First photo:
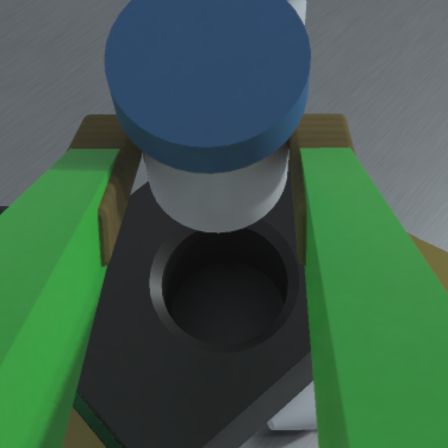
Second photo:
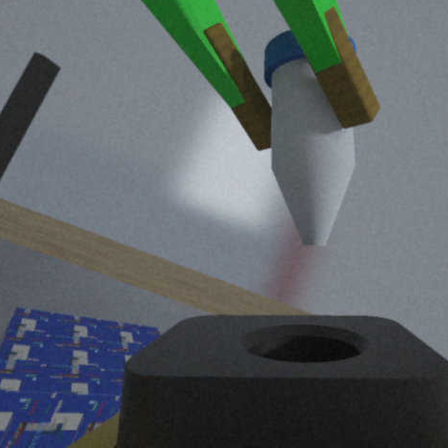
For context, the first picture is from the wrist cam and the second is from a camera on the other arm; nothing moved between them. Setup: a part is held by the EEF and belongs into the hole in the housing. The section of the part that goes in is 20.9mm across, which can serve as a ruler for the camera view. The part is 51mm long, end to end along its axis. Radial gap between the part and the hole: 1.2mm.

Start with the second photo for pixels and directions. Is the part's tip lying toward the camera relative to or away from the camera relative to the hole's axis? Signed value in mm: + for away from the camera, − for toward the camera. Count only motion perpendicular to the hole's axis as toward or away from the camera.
3.2
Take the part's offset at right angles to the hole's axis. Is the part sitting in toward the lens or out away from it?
out
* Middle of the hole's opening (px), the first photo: [224, 279]
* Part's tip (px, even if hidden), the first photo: [222, 216]
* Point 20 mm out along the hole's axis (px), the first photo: [220, 239]
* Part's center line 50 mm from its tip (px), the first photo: [207, 57]
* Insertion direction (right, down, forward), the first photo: [0.00, 0.42, 0.91]
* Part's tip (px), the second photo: [314, 245]
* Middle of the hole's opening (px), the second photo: [303, 340]
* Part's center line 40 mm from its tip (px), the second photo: [310, 89]
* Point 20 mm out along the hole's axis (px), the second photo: [302, 242]
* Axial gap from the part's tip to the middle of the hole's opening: 19.4 mm
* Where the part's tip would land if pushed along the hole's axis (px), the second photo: [316, 336]
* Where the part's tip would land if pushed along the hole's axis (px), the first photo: [225, 257]
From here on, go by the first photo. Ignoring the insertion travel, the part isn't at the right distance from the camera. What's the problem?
It's too far from the camera.
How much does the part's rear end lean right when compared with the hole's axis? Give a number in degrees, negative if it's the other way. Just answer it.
0
